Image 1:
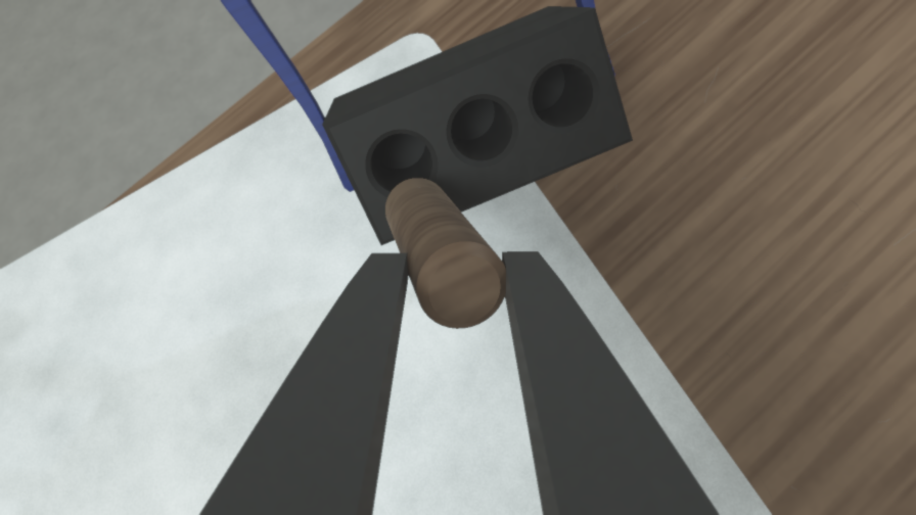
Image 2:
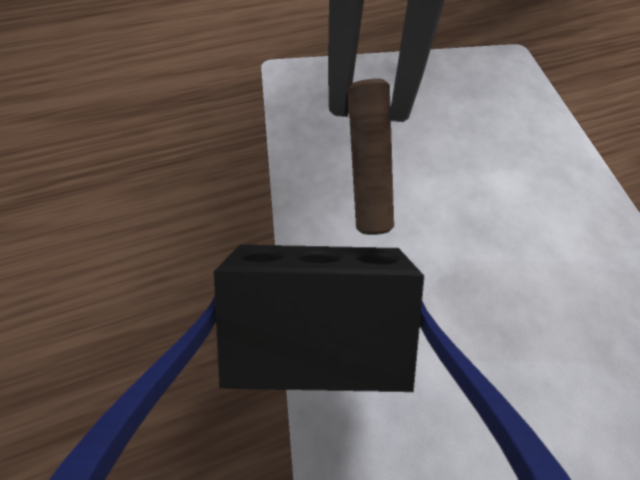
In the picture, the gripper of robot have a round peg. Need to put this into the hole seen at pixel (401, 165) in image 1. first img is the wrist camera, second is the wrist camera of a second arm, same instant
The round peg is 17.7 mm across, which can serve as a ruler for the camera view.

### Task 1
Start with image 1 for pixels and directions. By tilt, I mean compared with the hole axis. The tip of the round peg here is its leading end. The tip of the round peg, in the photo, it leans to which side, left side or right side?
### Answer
left
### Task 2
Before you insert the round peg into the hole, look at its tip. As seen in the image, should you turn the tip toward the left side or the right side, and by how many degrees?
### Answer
The right side, 6 degrees
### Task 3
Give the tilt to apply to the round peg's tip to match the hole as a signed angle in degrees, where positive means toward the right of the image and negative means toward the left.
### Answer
+6°
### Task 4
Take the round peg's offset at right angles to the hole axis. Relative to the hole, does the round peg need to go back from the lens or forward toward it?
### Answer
Forward toward the lens, 10 mm.
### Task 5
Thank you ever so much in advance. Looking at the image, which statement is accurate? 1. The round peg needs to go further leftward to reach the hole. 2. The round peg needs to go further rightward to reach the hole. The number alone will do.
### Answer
1
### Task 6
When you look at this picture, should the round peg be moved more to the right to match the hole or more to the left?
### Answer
left
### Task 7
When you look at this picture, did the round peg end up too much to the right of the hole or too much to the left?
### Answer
right
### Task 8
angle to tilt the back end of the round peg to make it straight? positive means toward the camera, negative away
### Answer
-3°
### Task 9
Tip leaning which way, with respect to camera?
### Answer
Away from the camera.
